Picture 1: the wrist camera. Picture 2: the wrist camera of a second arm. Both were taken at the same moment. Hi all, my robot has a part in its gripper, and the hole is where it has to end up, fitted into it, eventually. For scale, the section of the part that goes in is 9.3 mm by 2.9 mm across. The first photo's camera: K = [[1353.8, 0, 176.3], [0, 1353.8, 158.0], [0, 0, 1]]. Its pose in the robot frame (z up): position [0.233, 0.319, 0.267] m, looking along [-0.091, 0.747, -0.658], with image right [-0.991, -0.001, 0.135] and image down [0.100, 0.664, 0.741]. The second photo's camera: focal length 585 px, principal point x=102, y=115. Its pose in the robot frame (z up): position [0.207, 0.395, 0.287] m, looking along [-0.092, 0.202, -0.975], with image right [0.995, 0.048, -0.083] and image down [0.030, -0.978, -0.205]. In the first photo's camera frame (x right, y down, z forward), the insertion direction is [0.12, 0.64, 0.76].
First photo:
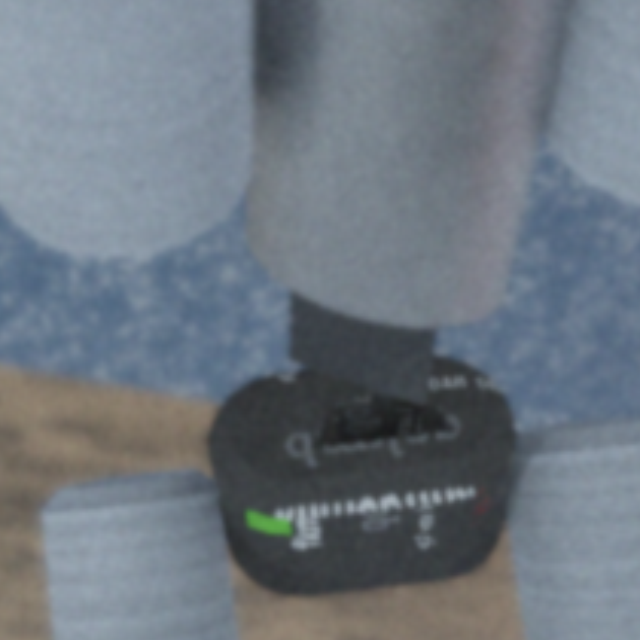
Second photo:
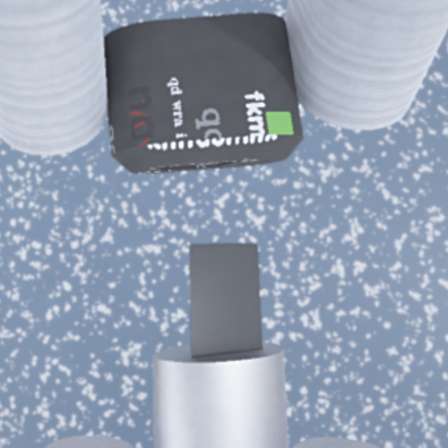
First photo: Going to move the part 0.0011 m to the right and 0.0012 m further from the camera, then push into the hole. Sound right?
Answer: No. Tilt the part's rear end 4.2° to the left and 3.4° nearer to the camera, pivoting on its tip. Turn it 27.1° anticlockwise, as seen from its rear end. Then make that move, and slide it straight in.
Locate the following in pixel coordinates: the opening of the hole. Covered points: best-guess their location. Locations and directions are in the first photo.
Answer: x=380, y=417
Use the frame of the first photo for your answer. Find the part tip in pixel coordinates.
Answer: x=362, y=367
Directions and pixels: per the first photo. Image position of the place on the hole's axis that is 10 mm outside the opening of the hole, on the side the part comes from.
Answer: x=379, y=341
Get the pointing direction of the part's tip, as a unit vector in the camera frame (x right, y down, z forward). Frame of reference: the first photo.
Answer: [0.05, 0.68, 0.73]
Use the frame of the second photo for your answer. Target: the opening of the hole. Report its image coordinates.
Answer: x=194, y=166
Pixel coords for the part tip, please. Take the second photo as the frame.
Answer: x=216, y=243
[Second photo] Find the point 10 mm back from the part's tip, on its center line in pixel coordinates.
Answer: x=219, y=338
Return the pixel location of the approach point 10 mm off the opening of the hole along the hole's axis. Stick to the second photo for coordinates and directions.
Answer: x=204, y=255
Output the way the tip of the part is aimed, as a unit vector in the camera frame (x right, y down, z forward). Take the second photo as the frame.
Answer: [0.00, -0.98, 0.17]
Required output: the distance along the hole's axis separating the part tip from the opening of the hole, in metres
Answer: 0.0088
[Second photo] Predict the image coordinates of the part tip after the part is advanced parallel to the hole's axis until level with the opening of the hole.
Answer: x=207, y=164
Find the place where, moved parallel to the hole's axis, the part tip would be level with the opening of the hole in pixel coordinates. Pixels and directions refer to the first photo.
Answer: x=365, y=432
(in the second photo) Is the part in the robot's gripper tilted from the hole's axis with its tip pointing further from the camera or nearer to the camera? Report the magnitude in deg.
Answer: 2.0° nearer
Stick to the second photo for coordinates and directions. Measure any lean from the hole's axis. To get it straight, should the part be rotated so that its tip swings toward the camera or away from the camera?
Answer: Away from the camera
